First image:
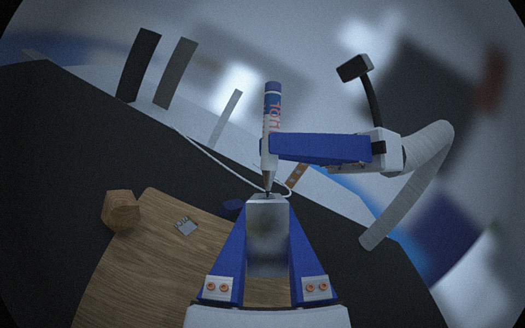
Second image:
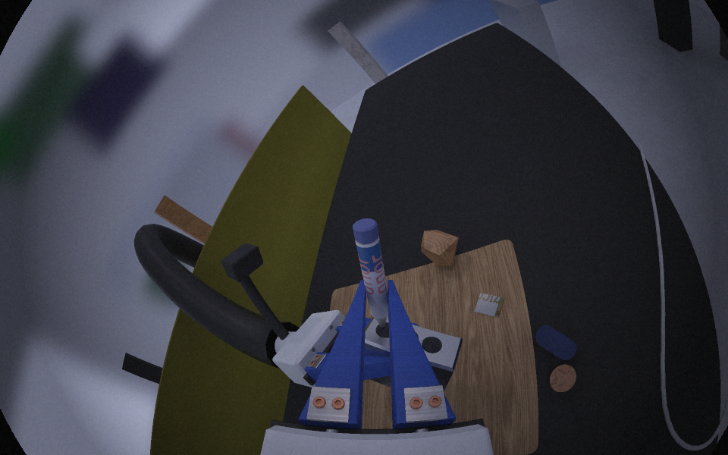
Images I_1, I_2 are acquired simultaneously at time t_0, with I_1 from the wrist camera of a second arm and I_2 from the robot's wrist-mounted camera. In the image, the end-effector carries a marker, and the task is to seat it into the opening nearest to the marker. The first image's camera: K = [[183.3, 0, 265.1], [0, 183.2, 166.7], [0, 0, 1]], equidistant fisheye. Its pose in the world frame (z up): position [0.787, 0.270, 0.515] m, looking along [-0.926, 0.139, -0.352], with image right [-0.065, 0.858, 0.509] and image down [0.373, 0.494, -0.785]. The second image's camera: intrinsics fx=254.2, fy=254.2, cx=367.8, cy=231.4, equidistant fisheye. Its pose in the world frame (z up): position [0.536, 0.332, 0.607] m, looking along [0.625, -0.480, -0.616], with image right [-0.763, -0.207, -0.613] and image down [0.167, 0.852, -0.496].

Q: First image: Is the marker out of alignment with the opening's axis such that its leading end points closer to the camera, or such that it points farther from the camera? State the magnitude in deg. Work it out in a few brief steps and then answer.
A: If it were straight, the marker would be seen about 85° from end-on
It's seen about 79° from end-on
Its rear end leans 85 - 79 = 6° closer to the camera, so its leading end points farther from the camera
Answer: 6 deg farther
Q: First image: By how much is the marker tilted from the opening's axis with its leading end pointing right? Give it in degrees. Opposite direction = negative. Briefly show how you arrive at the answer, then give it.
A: Leading end at (267, 197)
50 mm back along its center line: (270, 135)
If it were straight, that would be at (267, 136)
The difference has a component of 3.5 px right
At about 1.22 px/mm, that's 3.5 / 1.22 = 2.9 mm
Its rear end leans asin(2.9 / 50) = 3° that way, so its leading end points left
Answer: -3
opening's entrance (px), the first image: (266, 198)
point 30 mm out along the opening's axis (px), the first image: (266, 161)
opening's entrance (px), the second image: (385, 330)
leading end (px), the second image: (383, 329)
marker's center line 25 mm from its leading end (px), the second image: (379, 308)
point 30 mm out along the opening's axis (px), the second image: (386, 304)
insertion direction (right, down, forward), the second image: [0.03, 0.86, 0.51]
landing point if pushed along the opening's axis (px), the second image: (383, 330)
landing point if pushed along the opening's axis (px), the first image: (267, 198)
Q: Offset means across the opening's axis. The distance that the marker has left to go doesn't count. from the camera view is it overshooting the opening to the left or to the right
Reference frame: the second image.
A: to the left
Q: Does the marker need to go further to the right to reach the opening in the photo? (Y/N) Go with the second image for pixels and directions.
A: Y
